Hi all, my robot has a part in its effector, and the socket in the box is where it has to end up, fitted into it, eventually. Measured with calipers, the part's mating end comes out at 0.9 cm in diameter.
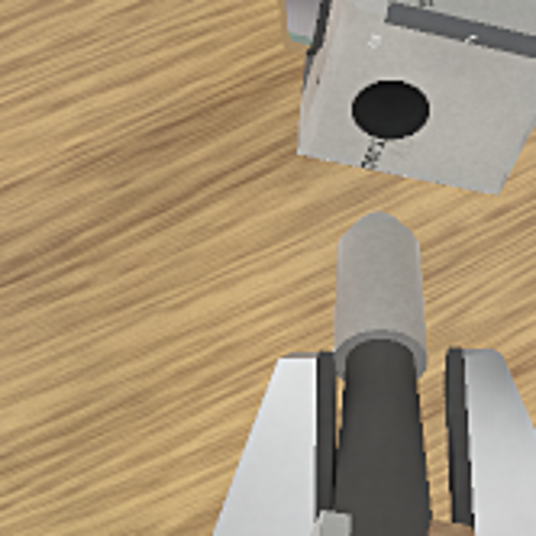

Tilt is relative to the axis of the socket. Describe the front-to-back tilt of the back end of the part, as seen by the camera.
Leaning toward the camera
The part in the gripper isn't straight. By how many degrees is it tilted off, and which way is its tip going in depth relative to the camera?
8°, tip away from the camera
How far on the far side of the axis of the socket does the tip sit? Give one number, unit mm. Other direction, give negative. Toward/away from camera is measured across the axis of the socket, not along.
-1
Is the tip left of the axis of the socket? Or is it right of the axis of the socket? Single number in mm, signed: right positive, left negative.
-2
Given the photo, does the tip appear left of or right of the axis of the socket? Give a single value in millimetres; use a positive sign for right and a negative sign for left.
-2
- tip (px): (378,229)
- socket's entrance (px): (390,110)
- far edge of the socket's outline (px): (390,139)
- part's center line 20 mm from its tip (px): (380,361)
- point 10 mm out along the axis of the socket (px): (391,164)
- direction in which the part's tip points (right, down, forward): [-0.01, -0.48, 0.88]
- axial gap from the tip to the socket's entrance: 22 mm
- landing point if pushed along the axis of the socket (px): (378,103)
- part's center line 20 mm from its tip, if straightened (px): (378,379)
